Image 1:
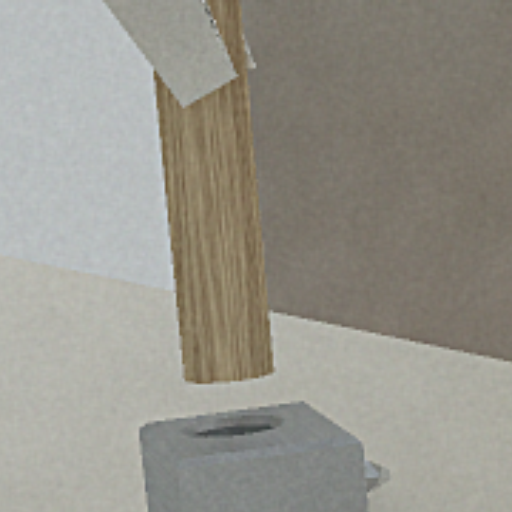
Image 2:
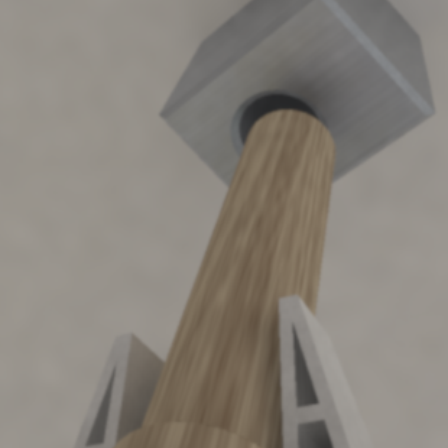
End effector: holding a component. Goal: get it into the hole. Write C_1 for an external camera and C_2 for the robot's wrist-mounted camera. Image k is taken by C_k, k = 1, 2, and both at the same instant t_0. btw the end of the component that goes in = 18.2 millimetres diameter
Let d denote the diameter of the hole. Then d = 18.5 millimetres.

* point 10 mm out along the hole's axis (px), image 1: (227, 377)

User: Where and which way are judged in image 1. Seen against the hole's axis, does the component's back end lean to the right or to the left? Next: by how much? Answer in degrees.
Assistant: 0 degrees

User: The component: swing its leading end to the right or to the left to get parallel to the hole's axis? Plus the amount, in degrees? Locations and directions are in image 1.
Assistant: 0 degrees
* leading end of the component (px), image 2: (290, 150)

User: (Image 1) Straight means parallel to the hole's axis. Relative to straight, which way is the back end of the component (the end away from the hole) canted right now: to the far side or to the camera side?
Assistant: Far side

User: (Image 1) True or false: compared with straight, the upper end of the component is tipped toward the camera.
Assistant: False
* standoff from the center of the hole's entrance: 11.0 mm
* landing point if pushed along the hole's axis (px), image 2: (295, 125)
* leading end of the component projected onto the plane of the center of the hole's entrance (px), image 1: (234, 429)
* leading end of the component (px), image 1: (229, 375)
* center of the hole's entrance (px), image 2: (279, 135)
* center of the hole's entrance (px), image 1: (232, 426)
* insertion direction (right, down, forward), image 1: [0.11, 0.95, 0.30]

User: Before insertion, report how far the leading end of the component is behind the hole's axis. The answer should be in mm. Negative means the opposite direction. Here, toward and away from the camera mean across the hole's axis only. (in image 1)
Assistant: -4.3

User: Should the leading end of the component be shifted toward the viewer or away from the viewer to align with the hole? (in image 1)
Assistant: away
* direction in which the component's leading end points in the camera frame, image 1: [0.10, 0.96, 0.27]
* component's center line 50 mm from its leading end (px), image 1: (205, 122)

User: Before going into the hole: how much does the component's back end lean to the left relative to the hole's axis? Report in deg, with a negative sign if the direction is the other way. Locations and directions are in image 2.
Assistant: 1
